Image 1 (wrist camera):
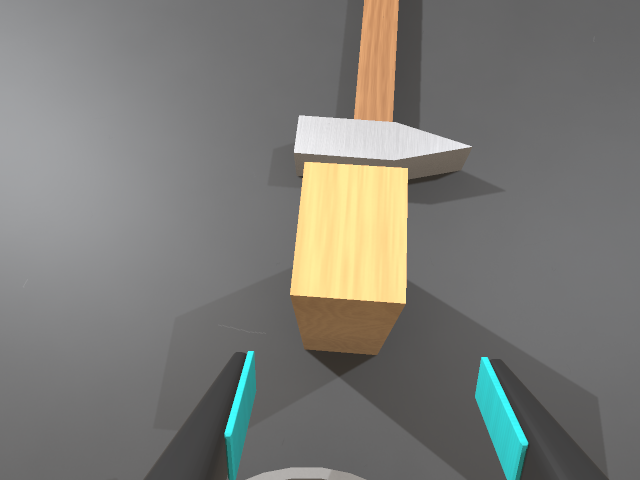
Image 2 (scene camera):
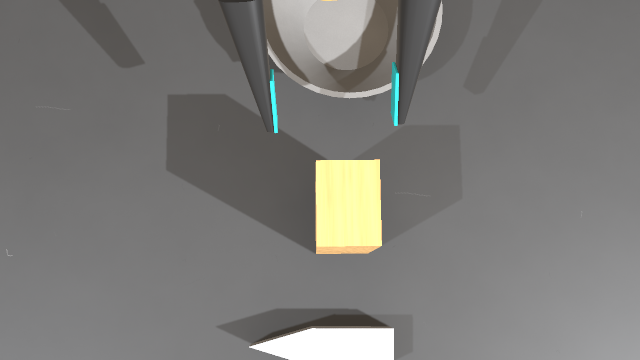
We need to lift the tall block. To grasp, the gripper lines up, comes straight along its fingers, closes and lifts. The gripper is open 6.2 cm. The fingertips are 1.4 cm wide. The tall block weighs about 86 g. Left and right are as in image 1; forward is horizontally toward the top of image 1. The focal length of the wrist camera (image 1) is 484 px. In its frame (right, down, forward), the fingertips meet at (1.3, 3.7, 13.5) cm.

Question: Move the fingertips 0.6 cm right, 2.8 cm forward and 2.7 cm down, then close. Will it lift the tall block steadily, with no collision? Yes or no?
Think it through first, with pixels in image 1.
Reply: Open fingertips: (286, 300) and (462, 304)
Their height above the table: 6.3 cm
Way in: clear.
The fingers overlap it by 1.8 cm from their tips.
Width at the pads: 3.4 cm
Once gripped, the pads press on it about 5° from head-on.
Weight: about 86 g
Center of mass: (346, 274)
The pads can hold that.
Answer: Yes

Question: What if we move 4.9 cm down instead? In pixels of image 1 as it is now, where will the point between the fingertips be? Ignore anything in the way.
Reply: (356, 390)

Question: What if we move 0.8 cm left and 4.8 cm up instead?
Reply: (339, 341)

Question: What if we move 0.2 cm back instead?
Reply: (366, 381)

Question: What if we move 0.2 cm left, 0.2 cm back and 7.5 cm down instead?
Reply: (349, 401)
